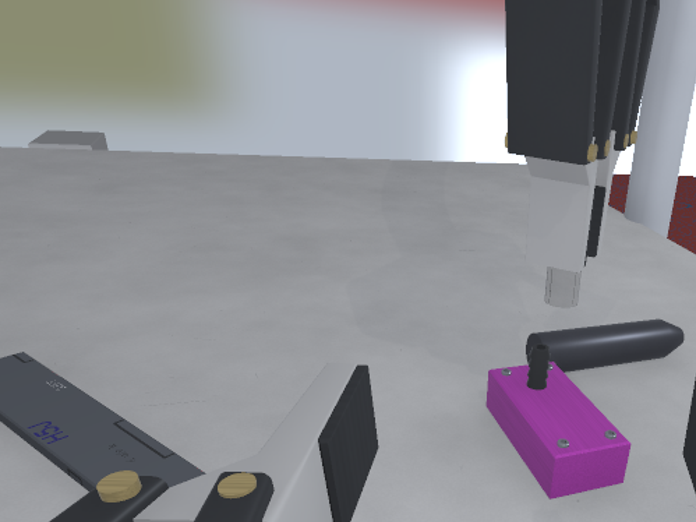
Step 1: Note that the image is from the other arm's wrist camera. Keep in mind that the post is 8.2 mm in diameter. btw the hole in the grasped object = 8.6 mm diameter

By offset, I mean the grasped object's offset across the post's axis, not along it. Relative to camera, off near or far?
Near
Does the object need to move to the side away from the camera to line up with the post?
Yes
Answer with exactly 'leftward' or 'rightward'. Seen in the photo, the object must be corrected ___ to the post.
leftward
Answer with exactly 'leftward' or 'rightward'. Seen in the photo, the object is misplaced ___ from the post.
rightward
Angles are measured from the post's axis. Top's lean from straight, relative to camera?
4.7° away from the camera.
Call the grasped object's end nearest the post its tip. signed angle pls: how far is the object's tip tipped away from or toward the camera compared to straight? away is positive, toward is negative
-4.7°
